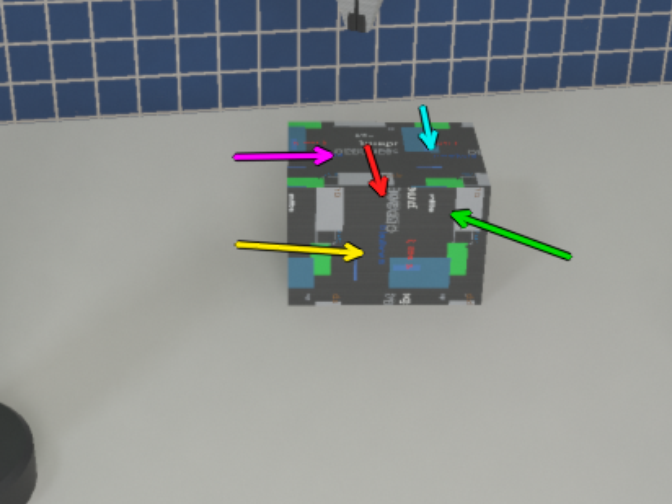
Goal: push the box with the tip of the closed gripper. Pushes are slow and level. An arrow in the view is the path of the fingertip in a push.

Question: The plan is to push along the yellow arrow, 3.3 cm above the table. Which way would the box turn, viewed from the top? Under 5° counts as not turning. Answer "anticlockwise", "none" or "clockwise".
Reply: anticlockwise
